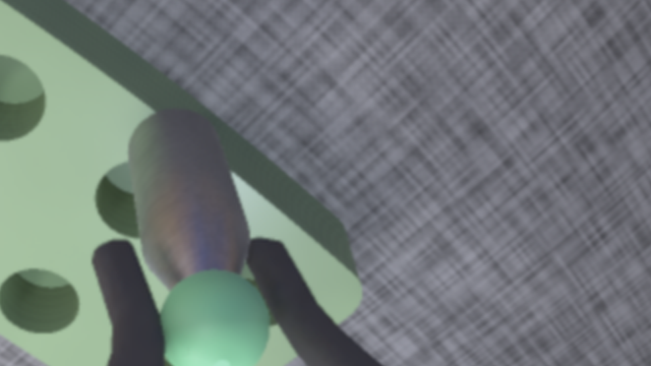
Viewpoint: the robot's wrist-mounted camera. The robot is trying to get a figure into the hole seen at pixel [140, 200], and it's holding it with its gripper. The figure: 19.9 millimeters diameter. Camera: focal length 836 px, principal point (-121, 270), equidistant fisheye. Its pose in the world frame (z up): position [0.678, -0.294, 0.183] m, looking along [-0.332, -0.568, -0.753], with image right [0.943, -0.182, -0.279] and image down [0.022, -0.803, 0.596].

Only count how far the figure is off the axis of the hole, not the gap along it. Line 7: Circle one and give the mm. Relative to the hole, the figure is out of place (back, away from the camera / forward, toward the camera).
Forward, toward the camera, 14.3 mm

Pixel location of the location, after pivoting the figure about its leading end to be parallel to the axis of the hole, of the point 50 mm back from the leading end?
(175, 299)

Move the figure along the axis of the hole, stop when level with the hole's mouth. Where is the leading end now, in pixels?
(173, 144)

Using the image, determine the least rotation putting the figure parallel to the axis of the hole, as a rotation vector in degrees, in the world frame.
[-1, -6, 0]

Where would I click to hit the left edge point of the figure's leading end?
(129, 151)

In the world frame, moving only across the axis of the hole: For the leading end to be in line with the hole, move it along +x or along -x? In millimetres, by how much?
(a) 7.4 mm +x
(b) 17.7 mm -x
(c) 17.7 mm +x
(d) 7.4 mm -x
d

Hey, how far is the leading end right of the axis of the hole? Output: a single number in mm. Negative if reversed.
7.1

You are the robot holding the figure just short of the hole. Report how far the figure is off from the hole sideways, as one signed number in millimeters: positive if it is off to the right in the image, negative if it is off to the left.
+7.1 mm

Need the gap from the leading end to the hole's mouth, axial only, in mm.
2.4 mm

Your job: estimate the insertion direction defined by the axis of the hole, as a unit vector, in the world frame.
[0.00, 0.00, -1.00]

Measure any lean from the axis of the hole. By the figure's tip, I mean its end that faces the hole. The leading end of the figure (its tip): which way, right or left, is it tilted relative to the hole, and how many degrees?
Left, 6°

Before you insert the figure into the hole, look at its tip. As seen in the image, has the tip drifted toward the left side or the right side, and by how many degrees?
The left side, 6 degrees

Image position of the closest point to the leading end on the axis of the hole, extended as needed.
(140, 206)

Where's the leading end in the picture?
(173, 149)

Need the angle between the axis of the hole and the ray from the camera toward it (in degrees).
32°

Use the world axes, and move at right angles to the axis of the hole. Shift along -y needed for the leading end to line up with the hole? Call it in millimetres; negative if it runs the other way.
14.2

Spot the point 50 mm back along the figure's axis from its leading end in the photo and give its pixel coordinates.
(209, 302)

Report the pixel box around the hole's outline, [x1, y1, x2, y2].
[94, 160, 186, 238]

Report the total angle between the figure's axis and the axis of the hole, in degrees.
6°
